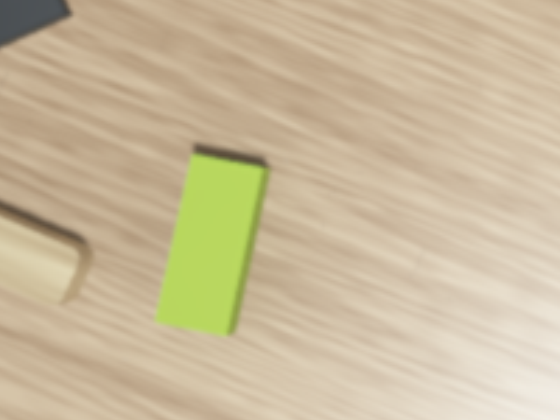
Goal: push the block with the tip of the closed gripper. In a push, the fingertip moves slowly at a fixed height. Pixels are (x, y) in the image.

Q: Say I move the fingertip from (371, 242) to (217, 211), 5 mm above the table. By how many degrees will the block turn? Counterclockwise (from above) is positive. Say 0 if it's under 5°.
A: 37
